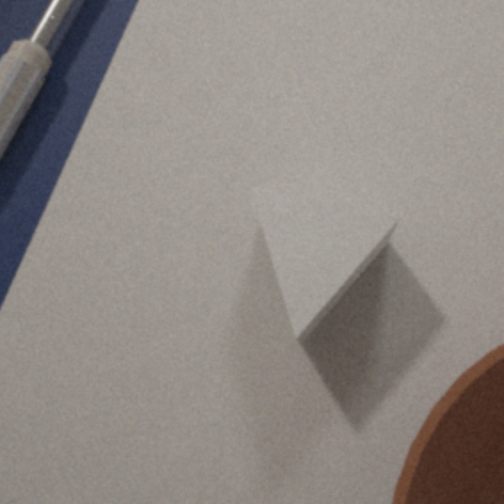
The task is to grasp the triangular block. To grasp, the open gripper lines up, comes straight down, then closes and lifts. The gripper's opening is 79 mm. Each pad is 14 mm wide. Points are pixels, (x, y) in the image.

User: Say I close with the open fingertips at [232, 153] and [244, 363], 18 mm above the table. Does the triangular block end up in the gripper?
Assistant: No
